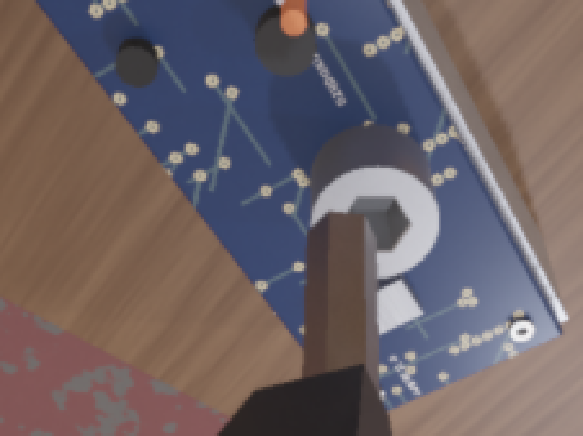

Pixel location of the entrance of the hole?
(375, 225)

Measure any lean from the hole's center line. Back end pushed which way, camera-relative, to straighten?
Toward the camera.

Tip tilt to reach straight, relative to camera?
10° away from the camera.

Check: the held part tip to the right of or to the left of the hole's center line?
Left

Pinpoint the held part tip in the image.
(342, 232)

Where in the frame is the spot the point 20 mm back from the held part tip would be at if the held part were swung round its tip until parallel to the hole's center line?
(347, 329)

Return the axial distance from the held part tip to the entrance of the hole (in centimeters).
1.01 cm

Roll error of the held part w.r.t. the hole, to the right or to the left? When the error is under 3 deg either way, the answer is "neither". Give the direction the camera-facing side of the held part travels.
Right

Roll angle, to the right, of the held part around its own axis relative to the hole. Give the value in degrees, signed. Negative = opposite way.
8

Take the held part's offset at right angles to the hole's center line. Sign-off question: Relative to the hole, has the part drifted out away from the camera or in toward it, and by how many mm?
In toward the camera, 5.6 mm

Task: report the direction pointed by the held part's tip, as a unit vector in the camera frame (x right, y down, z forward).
[-0.02, -0.82, 0.58]

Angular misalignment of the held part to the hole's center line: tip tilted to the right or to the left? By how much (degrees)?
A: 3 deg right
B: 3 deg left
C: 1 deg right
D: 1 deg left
A

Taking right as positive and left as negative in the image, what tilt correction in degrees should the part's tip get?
-3°

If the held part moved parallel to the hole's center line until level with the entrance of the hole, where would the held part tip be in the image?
(339, 191)

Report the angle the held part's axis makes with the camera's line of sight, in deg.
42 deg

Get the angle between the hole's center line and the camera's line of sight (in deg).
32 deg
